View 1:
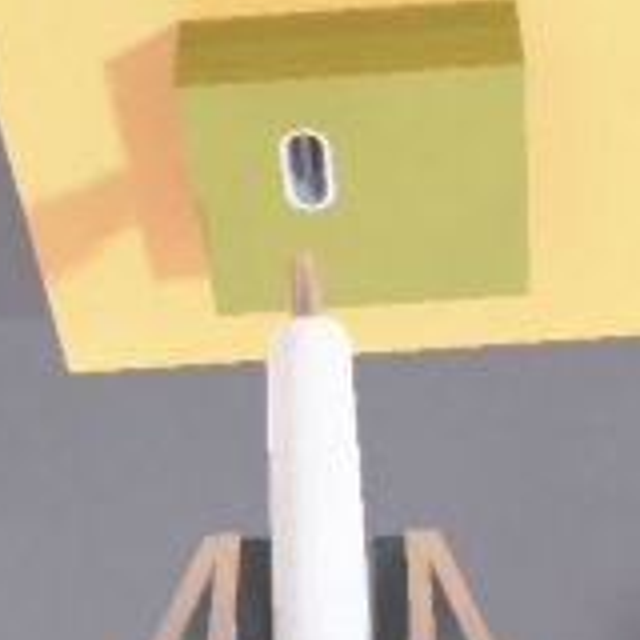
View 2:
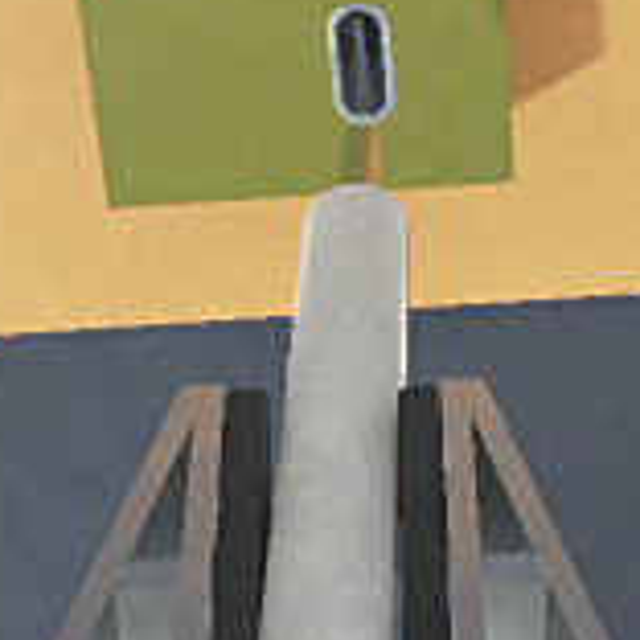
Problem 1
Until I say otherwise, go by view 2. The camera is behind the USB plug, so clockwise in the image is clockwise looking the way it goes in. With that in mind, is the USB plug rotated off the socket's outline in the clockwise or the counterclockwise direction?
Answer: It's rotated off in the clockwise direction.

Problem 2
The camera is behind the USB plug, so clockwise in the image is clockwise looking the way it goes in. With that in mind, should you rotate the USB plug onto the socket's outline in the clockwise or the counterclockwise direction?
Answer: Rotate it in the counterclockwise direction.

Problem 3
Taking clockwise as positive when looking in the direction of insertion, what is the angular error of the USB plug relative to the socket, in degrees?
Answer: 4°

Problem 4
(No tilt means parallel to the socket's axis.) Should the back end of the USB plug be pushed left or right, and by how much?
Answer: Right, 2°
